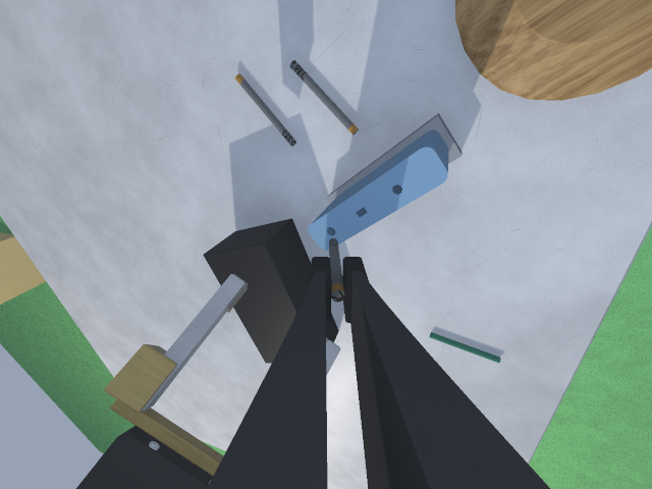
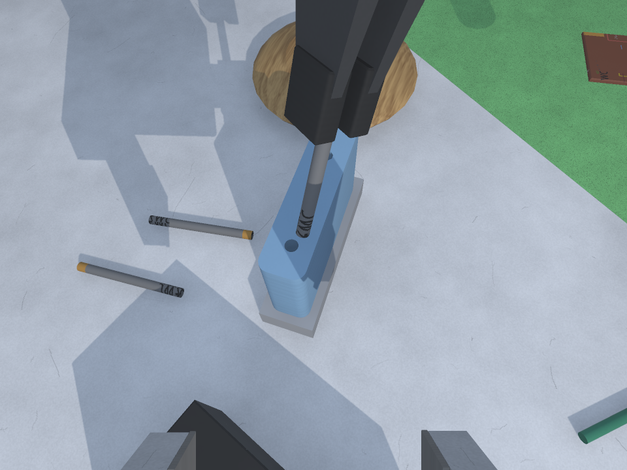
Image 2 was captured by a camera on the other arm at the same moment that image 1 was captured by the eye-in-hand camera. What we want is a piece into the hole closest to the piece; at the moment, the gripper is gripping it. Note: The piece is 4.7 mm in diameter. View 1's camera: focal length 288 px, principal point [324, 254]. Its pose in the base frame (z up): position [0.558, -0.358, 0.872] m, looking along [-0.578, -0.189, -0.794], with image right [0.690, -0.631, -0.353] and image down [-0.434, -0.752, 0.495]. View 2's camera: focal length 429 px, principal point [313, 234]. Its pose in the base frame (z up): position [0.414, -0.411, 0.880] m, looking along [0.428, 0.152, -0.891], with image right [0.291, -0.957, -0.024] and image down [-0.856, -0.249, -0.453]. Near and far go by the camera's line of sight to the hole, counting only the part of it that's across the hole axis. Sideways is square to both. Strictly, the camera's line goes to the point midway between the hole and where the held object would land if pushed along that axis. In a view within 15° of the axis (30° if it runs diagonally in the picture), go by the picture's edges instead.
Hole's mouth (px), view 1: [331, 231]
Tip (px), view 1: [333, 242]
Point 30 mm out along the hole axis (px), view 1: [309, 259]
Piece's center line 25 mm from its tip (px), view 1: [334, 261]
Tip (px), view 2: [302, 233]
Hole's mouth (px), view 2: [291, 245]
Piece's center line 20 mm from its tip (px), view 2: [313, 187]
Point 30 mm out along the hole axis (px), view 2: [284, 202]
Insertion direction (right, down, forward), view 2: [0.02, 0.45, 0.89]
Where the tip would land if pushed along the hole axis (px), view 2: [303, 243]
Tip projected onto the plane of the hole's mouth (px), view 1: [338, 235]
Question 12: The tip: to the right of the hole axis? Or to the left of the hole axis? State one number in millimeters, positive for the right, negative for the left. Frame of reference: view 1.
+4.4
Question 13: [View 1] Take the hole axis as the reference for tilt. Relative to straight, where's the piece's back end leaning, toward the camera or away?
It's leaning toward the camera.
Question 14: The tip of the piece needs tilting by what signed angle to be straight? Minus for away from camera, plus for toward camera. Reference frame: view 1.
+20°
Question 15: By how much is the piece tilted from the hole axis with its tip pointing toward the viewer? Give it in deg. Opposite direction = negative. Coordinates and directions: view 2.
+18
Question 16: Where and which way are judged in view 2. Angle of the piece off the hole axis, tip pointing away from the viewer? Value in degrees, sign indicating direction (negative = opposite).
-18
